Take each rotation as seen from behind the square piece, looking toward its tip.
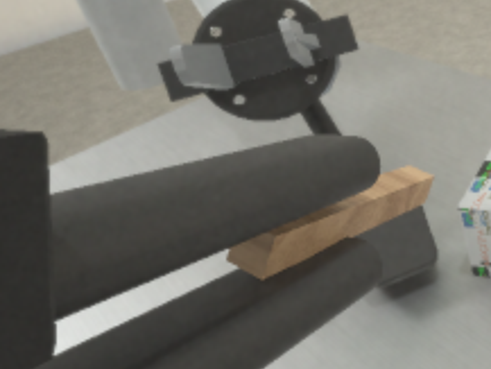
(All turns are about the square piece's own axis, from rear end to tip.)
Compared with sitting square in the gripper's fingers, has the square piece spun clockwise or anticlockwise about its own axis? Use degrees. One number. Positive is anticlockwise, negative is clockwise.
-19.2
